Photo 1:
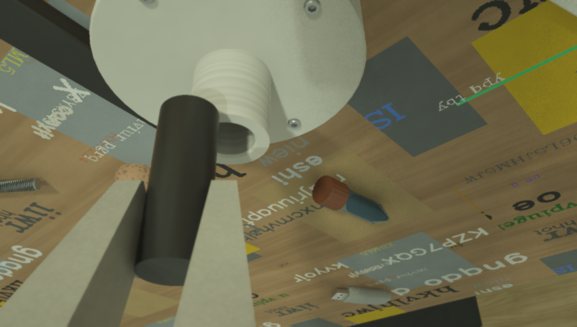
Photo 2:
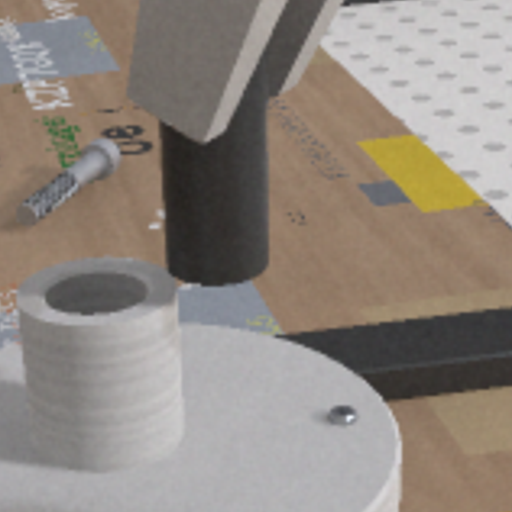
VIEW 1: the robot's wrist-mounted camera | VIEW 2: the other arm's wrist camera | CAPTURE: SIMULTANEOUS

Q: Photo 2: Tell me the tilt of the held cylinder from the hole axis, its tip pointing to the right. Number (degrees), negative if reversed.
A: 0
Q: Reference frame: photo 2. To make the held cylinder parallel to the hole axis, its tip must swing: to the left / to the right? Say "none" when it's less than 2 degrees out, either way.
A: none
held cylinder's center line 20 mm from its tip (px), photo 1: [181, 186]
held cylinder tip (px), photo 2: [217, 263]
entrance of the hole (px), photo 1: [227, 141]
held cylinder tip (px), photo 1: [189, 115]
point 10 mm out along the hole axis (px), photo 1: [225, 172]
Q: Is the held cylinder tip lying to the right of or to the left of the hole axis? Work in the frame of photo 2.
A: right
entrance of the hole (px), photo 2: [96, 289]
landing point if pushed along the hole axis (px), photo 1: [191, 102]
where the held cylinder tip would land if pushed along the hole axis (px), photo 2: [218, 289]
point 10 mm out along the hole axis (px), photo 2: [91, 223]
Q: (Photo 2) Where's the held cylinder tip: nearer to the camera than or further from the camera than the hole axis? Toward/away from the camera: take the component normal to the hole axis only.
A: nearer
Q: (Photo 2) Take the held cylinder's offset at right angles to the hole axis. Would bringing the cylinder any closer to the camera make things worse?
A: Yes
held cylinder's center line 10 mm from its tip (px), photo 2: [215, 195]
